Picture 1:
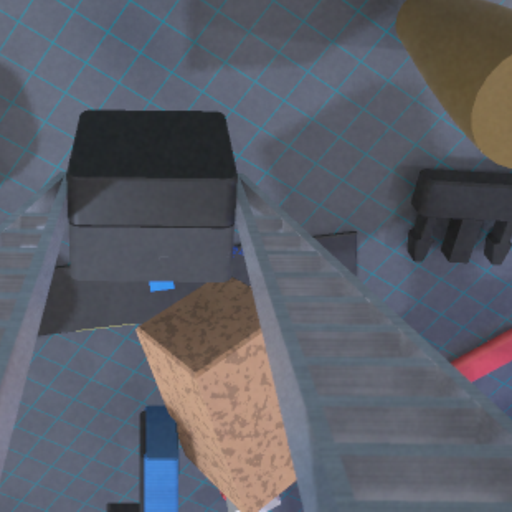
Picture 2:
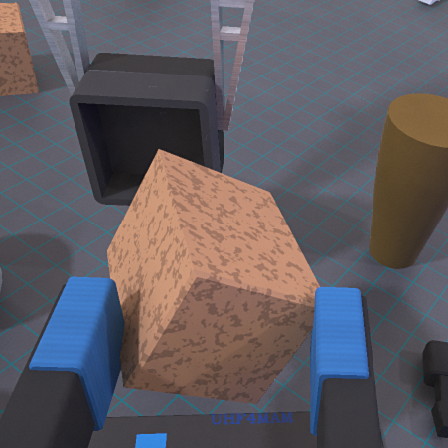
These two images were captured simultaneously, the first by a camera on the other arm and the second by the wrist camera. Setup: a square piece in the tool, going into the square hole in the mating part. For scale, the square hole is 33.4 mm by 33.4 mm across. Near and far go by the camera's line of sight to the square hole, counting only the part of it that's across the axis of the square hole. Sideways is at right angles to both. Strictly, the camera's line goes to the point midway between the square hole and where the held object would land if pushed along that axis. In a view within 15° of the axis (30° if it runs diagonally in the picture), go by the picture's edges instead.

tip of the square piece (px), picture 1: (210, 317)
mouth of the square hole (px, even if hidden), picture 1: (151, 236)
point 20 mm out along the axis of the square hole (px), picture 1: (150, 299)
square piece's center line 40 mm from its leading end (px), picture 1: (250, 430)
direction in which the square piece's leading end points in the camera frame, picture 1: [-0.32, -0.90, -0.30]
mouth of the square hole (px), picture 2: (147, 156)
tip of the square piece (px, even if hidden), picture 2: (189, 219)
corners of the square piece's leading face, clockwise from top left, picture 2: (160, 151), (265, 191), (214, 275), (111, 247)
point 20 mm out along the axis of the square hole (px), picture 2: (132, 197)
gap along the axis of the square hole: 27 mm
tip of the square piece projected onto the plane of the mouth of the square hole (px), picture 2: (203, 162)
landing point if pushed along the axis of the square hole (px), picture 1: (214, 234)
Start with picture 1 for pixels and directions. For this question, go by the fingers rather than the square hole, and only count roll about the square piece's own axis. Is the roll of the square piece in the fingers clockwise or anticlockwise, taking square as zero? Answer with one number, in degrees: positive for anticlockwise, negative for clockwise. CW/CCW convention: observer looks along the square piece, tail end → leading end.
-29.9
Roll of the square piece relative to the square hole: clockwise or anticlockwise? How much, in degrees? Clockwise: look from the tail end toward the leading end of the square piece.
clockwise, 31.4 deg
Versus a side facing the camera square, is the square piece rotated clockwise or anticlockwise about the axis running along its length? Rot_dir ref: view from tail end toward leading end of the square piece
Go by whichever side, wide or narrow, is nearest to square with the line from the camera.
clockwise
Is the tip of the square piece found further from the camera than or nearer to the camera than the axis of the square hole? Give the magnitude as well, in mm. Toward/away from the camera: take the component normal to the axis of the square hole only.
further, 2 mm
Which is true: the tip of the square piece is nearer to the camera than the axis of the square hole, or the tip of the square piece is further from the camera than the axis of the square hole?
further
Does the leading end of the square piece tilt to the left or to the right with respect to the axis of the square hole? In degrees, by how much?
left, 19.2 deg
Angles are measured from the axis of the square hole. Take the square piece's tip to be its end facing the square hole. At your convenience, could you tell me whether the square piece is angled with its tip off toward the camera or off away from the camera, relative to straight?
Away
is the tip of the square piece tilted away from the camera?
yes
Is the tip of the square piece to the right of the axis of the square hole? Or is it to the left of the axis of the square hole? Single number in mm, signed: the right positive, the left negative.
16
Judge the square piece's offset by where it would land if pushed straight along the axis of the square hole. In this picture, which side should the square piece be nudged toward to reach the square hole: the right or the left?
It should be nudged toward the left.
